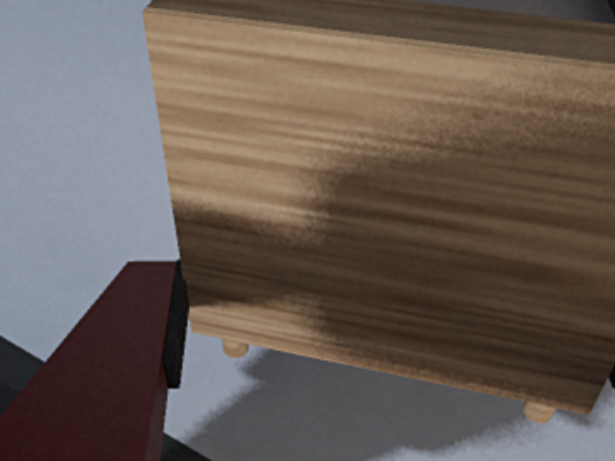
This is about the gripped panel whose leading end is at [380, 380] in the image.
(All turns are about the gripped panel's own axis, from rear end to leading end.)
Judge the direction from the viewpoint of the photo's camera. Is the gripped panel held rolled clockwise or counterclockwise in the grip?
clockwise
